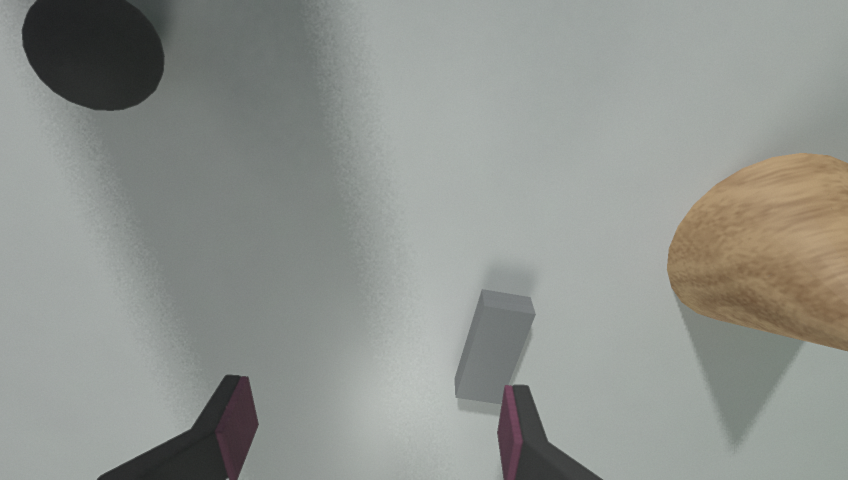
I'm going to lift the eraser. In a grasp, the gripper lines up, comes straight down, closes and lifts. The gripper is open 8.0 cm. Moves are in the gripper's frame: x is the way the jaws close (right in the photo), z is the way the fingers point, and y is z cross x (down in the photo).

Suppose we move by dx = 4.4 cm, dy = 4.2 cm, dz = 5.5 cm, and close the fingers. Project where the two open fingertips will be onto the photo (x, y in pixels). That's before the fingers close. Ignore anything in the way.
(400, 374) and (569, 380)

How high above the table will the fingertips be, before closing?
0.8 cm

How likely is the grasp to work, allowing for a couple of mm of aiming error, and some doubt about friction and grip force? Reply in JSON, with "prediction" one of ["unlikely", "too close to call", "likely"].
{"prediction": "likely"}
